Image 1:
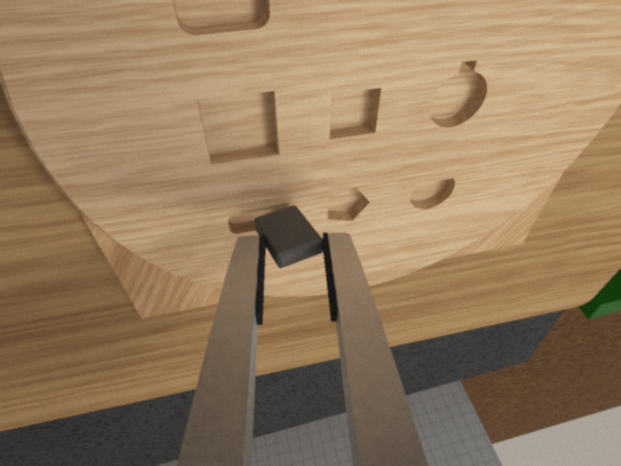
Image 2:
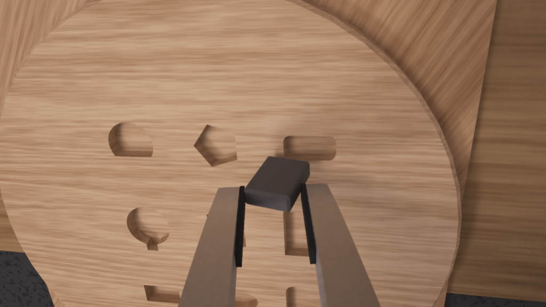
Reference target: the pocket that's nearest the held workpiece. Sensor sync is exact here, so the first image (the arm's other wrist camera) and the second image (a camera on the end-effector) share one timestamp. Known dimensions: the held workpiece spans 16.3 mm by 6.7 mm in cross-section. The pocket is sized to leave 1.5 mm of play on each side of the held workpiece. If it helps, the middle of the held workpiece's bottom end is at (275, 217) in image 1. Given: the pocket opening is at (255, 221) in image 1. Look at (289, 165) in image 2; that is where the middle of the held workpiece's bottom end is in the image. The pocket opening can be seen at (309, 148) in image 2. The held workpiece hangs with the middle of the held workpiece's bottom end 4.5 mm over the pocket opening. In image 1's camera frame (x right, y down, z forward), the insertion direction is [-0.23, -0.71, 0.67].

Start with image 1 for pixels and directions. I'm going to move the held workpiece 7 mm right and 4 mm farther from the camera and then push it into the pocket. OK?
Not yet. That move goes the wrong way. Swing the held workpiece's back end 14 degrees left and 6 degrees farther from the camera, pivoting on its leading end. Move the held workpiece 7 mm left and 4 mm farther from the camera. Then slide it straight in.
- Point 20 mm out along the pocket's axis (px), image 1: (263, 262)
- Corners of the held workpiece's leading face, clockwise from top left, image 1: (255, 218), (293, 205), (294, 216), (257, 228)
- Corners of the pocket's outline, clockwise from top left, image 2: (282, 135), (336, 136), (336, 160), (283, 159)
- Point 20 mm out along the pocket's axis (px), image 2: (304, 173)
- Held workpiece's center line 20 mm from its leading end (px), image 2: (268, 197)
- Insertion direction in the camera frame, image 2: [0.16, -0.42, 0.89]
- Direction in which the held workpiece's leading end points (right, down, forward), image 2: [0.37, -0.51, 0.78]
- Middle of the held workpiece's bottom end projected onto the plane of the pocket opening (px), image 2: (290, 159)
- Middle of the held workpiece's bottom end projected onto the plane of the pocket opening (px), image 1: (273, 208)

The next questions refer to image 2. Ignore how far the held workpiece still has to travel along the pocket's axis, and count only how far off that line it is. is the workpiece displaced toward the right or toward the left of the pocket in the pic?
toward the left
